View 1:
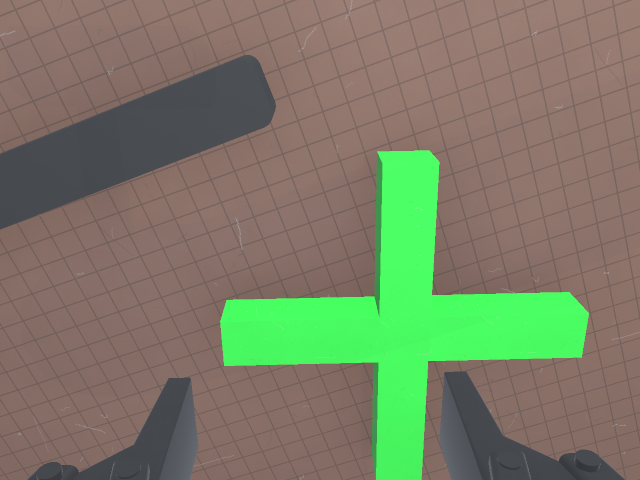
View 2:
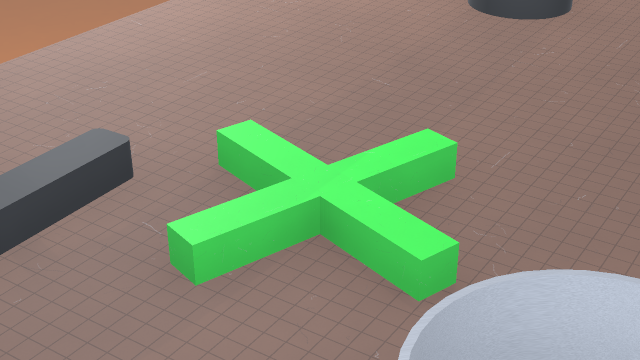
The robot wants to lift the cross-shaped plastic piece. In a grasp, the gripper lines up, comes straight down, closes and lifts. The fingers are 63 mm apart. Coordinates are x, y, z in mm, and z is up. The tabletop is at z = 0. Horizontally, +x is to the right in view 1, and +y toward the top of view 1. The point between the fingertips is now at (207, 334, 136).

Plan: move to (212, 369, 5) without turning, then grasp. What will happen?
A finger hits the cross-shaped plastic piece on the way in.

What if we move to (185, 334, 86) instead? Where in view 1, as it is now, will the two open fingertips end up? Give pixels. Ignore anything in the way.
(156, 319) and (344, 315)

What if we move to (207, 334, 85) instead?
(222, 317) and (410, 313)

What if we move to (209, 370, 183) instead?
(136, 416) and (534, 407)

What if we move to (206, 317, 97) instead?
(217, 380) and (410, 376)
